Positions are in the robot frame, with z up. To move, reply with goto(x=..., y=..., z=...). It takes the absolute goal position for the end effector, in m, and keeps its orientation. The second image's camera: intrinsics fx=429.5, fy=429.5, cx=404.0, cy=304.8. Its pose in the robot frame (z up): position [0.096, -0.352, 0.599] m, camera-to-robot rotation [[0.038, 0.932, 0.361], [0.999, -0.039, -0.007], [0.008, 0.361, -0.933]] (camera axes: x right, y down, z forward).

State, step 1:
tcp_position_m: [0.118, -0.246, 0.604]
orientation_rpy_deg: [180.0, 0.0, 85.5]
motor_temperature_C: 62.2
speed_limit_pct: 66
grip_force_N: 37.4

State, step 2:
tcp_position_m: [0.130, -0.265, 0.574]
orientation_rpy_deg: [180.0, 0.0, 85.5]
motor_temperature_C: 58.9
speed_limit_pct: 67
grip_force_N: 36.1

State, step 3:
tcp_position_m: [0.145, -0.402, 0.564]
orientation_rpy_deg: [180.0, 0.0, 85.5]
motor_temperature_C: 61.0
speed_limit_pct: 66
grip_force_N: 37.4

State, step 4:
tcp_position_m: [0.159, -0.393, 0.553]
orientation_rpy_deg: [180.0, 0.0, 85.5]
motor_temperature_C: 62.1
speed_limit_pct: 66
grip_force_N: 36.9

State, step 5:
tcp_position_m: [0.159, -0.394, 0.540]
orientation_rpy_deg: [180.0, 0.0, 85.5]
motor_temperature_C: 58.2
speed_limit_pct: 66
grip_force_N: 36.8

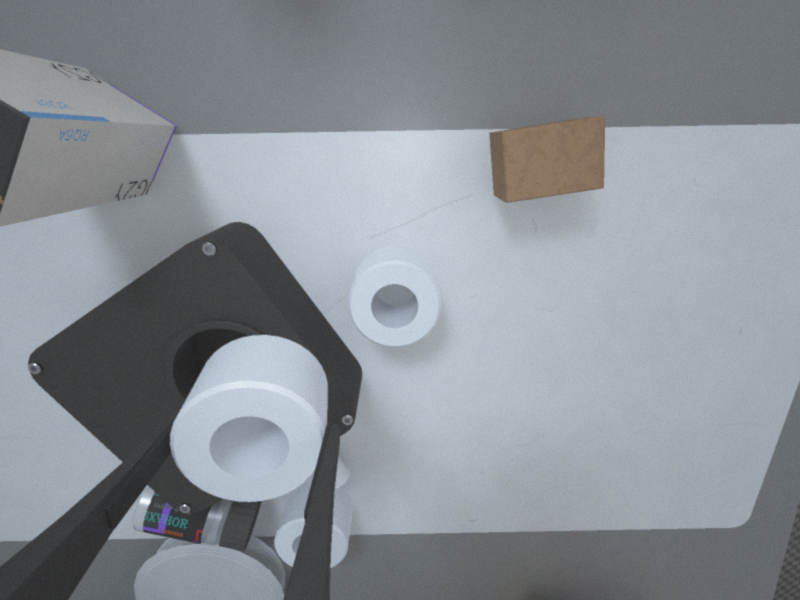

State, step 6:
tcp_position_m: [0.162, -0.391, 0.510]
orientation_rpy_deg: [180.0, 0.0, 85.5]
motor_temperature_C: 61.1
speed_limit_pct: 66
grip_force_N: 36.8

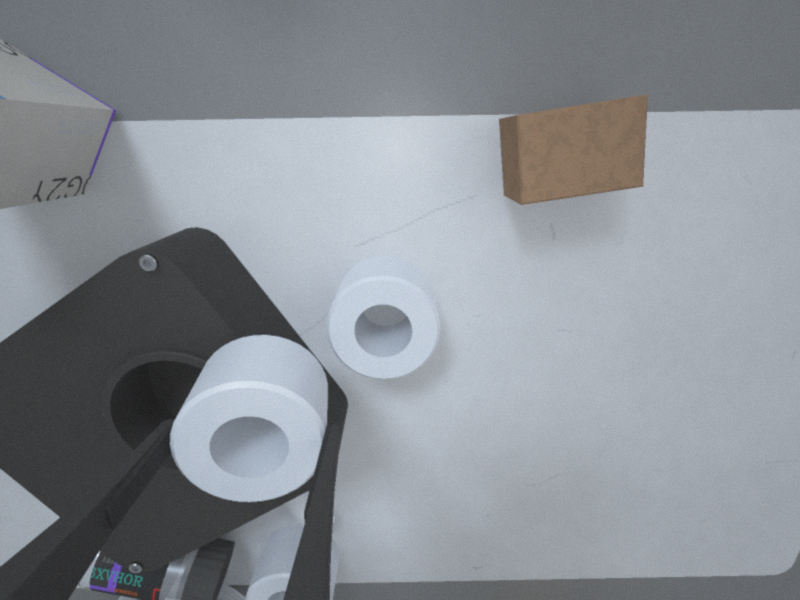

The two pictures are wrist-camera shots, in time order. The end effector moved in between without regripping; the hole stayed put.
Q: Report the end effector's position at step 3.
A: [0.145, -0.402, 0.564]
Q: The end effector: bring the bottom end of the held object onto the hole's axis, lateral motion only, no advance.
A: goto(x=0.173, y=-0.421, z=0.510)
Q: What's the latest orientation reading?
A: [180.0, 0.0, 85.5]
